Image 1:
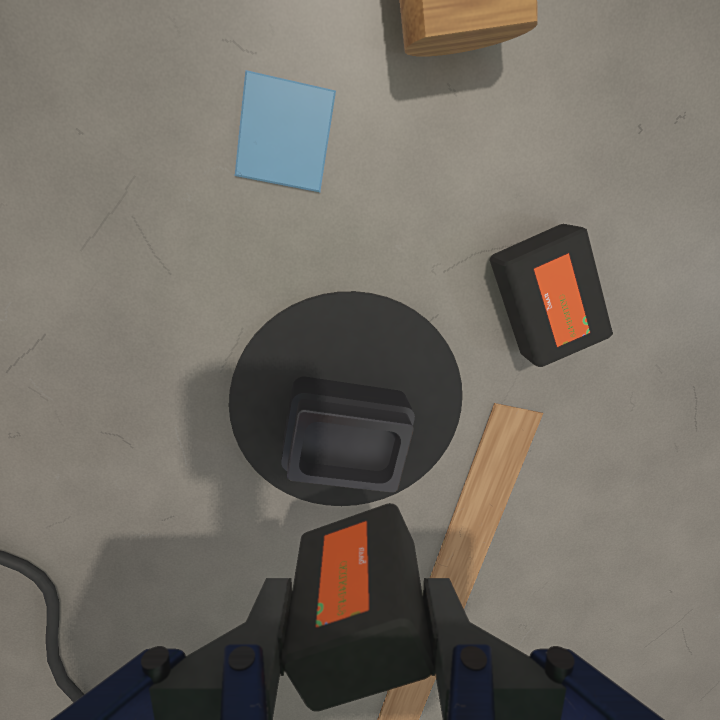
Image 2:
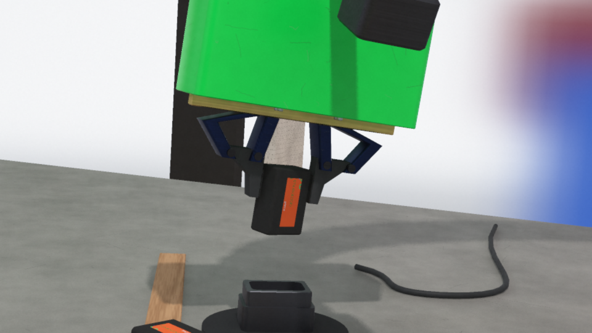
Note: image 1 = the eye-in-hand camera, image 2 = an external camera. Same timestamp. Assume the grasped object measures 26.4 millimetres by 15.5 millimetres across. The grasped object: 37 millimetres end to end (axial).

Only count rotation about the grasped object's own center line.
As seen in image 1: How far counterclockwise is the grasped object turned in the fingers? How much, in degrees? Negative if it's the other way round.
23
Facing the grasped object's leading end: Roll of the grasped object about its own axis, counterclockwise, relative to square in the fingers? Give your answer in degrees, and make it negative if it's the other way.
-23
